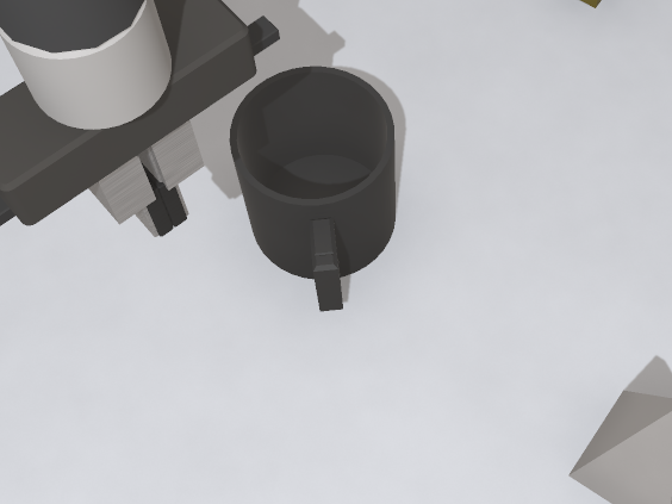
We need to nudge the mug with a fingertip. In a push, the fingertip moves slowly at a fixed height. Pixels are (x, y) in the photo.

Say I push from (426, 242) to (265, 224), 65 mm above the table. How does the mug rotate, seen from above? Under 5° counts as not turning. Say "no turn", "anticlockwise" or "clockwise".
clockwise
